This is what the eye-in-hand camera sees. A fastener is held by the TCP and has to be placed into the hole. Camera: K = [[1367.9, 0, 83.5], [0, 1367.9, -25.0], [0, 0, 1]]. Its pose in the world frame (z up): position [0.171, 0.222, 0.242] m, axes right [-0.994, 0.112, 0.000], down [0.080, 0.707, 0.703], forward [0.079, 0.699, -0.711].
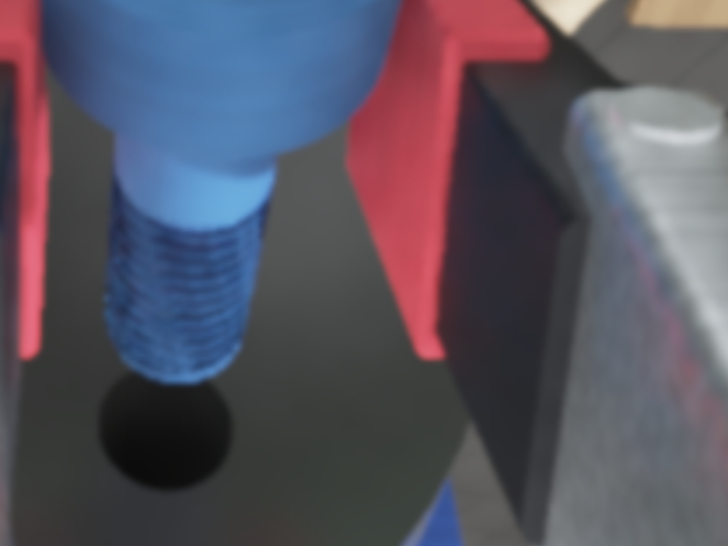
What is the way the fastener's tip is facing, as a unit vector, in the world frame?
[0.13, 0.99, 0.00]
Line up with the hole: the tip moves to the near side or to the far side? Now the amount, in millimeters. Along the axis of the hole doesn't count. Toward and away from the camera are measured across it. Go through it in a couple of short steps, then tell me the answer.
Tip at [174, 321], hole at [165, 425]
Gap along the axis ≈ 14.4 mm
Pushed straight in, it lands at [164, 405]
Its miss has a component of 19.9 px to the far side
Scale that way ≈ 10.16 px/mm
Offset = 19.9 / 10.16 = 2.0 mm
=> 2.0 mm to the near side
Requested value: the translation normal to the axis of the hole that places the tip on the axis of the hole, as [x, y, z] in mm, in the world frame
[0.0, 0.0, 2.0]
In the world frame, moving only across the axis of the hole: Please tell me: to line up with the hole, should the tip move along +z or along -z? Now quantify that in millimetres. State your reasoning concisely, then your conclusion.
Move right ≈ 0.3 mm, along [-0.98, 0.13, 0.15]
Move to the far side ≈ -2.0 mm, along [-0.15, 0.02, -0.99]
z: 0.3 × 0.15 + -2.0 × -0.99 = 2.0 mm
=> 2.0 mm +z
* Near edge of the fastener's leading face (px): [167, 382]
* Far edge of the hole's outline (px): [172, 364]
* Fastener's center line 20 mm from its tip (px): [192, 176]
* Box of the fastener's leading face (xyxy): [106, 263, 242, 383]
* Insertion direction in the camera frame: [-0.02, 0.71, 0.70]
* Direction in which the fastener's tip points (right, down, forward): [-0.02, 0.71, 0.70]
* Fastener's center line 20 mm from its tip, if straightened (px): [192, 176]
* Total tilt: 0°
